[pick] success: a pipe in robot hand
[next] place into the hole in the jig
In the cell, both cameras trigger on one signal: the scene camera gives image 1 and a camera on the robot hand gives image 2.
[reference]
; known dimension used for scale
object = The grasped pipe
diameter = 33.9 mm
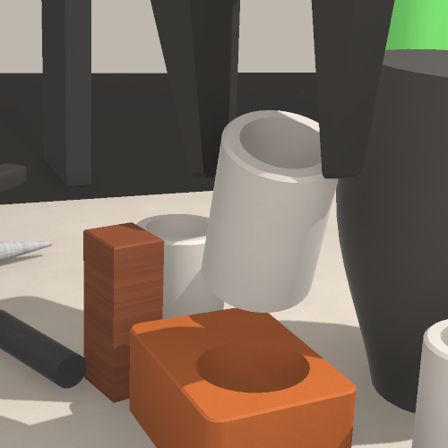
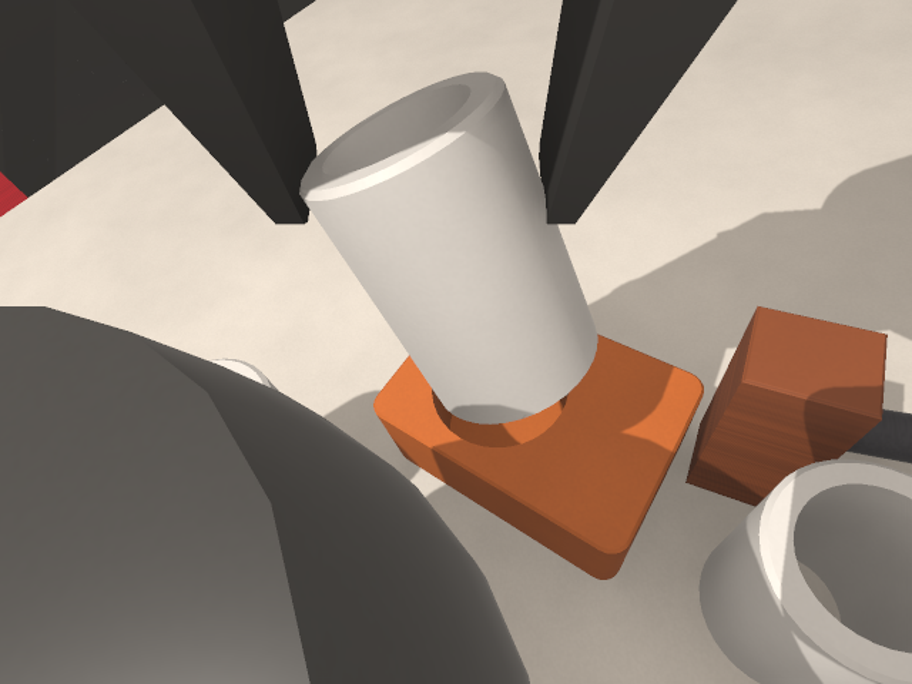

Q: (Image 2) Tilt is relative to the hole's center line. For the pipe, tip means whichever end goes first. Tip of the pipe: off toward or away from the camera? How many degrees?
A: Toward, 17°

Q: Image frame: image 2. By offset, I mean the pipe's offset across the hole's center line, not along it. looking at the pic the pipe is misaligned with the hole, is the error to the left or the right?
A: to the right

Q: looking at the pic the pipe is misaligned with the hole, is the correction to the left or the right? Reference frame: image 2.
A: to the left

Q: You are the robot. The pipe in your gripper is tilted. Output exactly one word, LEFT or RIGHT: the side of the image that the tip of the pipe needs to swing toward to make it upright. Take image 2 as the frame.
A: LEFT

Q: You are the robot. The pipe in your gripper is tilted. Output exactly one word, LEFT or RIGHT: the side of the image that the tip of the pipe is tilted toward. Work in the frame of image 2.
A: RIGHT

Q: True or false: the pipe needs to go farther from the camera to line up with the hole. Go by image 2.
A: True

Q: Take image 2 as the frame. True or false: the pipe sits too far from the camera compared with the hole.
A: False
